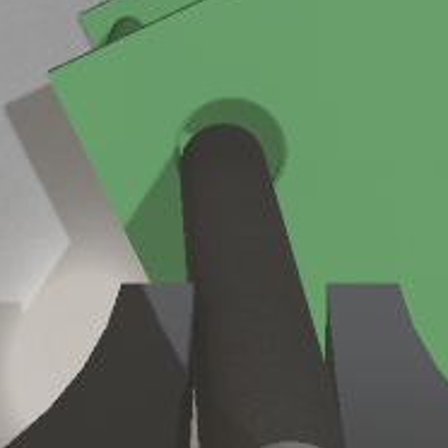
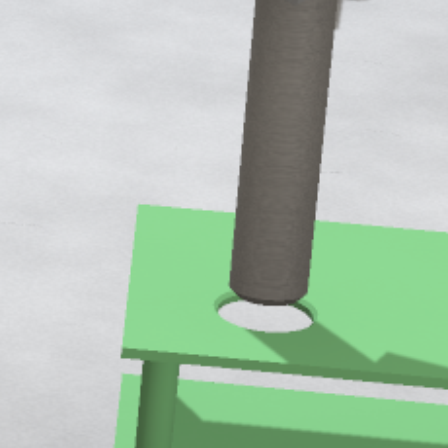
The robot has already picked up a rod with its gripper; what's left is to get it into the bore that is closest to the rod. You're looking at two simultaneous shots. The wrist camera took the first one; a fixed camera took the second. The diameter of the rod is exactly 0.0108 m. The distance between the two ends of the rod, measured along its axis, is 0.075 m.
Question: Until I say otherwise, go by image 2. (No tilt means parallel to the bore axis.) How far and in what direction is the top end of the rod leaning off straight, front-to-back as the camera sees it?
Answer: 6° away from the camera
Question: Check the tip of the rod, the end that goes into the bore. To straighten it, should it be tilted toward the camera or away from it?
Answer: Away from it
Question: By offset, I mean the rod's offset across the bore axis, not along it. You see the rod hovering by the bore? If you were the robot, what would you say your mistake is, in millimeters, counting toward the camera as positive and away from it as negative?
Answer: +1.1 mm
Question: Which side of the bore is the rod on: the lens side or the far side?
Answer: the lens side
